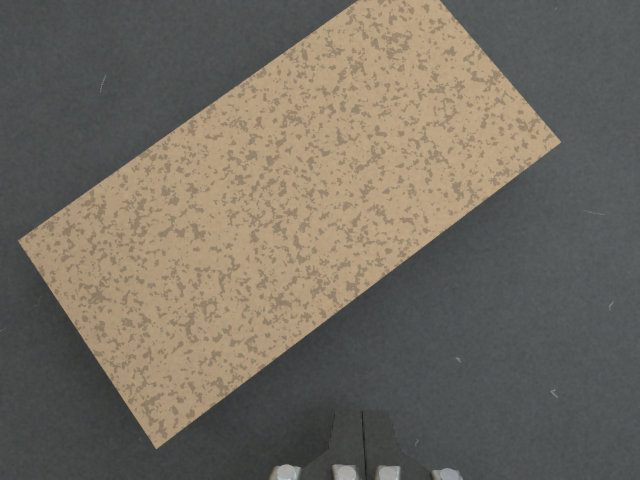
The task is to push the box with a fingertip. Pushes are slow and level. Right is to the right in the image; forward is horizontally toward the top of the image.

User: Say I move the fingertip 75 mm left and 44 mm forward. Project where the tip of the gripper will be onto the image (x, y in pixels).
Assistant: (120, 275)

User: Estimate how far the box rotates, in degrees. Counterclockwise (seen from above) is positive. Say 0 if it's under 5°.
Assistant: -33

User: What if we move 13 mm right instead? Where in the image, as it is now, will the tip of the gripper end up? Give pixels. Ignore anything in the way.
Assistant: (403, 422)

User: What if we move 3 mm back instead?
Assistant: (361, 434)
